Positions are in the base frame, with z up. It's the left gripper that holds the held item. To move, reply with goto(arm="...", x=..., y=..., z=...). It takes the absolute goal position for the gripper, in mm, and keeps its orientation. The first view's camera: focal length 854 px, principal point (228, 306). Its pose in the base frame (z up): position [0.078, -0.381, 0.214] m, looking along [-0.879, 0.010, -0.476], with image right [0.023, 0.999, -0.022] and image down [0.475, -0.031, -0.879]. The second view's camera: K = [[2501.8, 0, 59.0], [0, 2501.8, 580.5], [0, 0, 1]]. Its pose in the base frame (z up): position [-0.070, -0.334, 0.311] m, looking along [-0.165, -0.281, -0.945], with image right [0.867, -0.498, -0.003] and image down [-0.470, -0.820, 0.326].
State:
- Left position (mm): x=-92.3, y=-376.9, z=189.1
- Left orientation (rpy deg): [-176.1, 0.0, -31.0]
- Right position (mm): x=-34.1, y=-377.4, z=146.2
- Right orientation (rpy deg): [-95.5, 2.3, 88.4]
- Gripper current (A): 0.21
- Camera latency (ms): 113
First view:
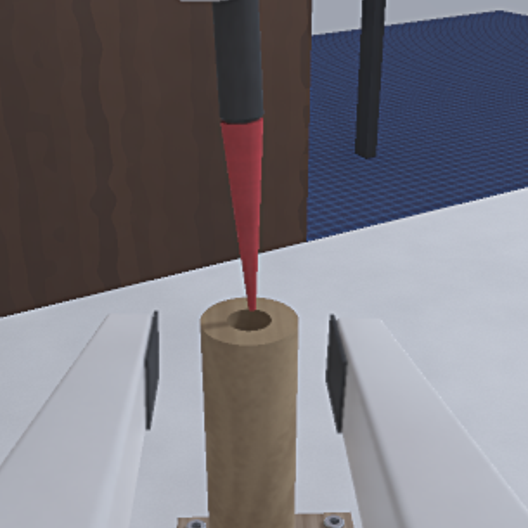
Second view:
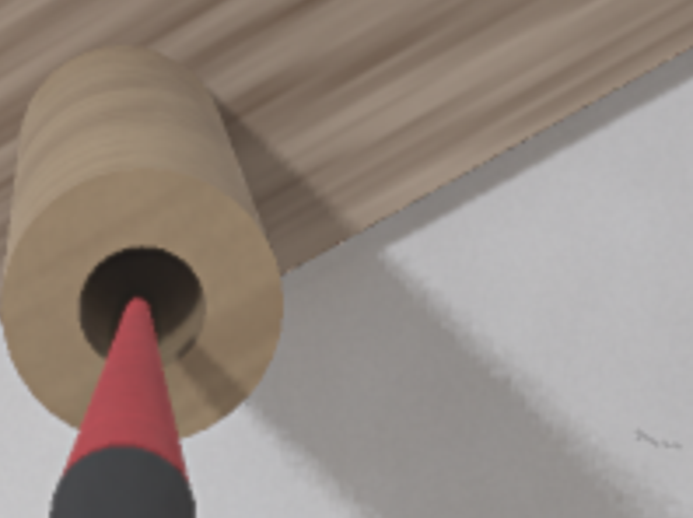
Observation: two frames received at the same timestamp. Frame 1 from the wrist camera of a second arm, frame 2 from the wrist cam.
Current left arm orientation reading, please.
[-176.1, 0.0, -31.0]
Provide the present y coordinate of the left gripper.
-376.9
